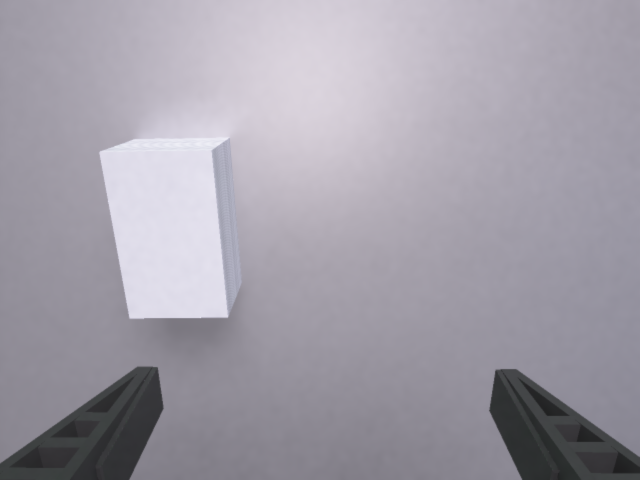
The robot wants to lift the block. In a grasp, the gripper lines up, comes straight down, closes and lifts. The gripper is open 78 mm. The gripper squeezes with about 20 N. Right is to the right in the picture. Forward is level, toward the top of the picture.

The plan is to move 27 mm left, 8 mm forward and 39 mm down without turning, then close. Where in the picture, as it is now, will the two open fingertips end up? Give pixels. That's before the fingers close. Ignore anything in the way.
[112, 284] and [364, 285]

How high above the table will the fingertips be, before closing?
15 mm

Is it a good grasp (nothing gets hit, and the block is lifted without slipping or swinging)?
Yes
